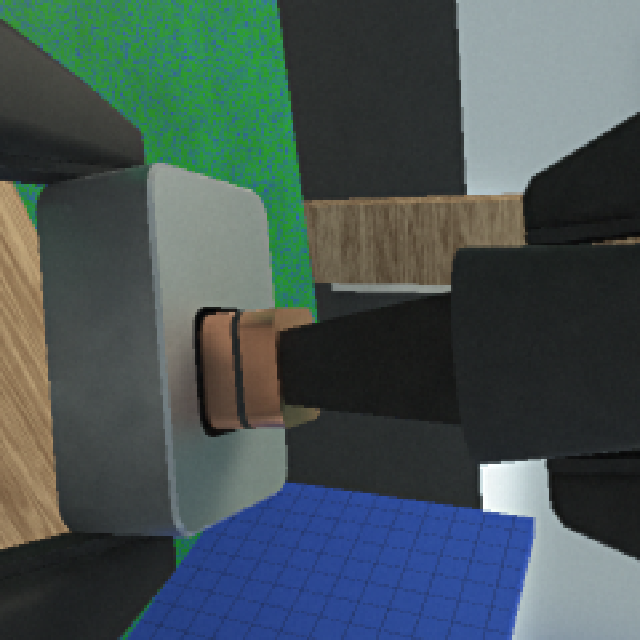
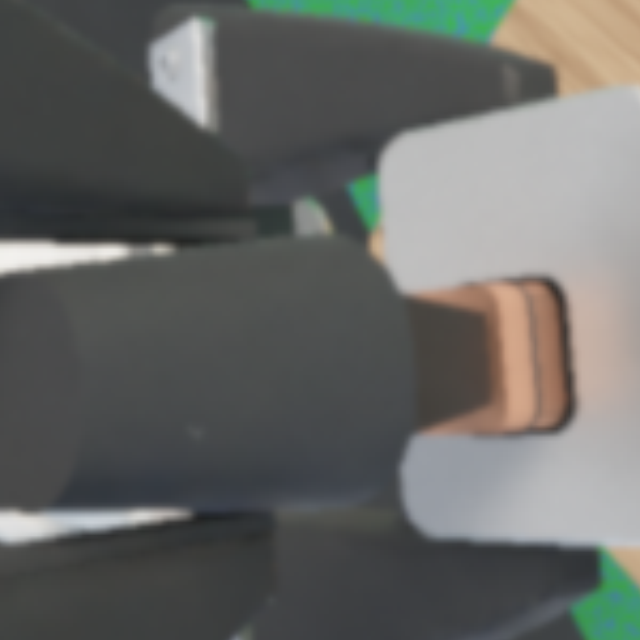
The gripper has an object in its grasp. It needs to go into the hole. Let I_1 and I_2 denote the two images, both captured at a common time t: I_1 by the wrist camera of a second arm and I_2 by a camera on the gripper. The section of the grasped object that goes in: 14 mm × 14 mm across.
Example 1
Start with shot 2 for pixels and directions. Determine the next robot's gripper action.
It's lined up and straight, so guide it straight in.
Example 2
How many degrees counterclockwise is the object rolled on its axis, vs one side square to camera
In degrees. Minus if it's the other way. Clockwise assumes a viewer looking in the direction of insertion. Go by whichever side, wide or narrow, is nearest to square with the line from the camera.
0
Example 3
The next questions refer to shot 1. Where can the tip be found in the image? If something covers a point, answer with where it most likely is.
x=225, y=369
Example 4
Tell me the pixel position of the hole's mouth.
x=224, y=369
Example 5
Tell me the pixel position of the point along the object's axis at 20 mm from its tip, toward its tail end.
x=383, y=360
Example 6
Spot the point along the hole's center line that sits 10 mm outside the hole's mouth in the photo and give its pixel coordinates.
x=299, y=365
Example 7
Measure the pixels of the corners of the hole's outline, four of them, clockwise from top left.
x=190, y=307, x=244, y=307, x=254, y=425, x=201, y=441
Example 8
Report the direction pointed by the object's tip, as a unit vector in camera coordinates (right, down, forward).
[-0.87, 0.08, 0.49]
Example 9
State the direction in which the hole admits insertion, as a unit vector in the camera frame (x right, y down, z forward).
[-0.87, 0.08, 0.49]
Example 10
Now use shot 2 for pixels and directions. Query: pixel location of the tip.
x=505, y=357
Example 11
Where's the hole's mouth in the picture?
x=505, y=357
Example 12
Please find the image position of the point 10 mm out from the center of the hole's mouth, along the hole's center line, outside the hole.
x=443, y=361
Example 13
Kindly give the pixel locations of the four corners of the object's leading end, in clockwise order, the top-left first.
x=447, y=297, x=554, y=285, x=566, y=421, x=458, y=424
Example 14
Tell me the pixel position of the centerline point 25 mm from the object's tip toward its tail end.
x=335, y=368
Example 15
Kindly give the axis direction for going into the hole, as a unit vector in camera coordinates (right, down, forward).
[0.72, 0.01, 0.69]
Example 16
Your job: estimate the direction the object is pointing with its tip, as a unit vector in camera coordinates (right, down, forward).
[0.72, 0.01, 0.69]
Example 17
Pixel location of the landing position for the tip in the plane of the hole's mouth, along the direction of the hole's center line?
x=505, y=357
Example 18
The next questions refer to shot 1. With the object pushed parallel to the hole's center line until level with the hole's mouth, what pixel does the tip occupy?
x=224, y=369
